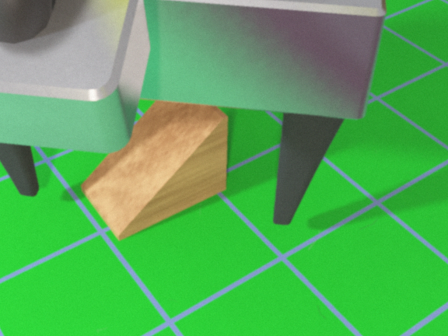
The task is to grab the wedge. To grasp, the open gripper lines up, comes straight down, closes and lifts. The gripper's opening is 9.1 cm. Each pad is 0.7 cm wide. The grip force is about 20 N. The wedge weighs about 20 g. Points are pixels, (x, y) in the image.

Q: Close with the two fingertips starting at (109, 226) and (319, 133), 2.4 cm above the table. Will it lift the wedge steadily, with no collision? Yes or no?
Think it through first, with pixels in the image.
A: Way in: clear.
Between the pads: nothing. They close 1.0 cm to the side of it.
Answer: No
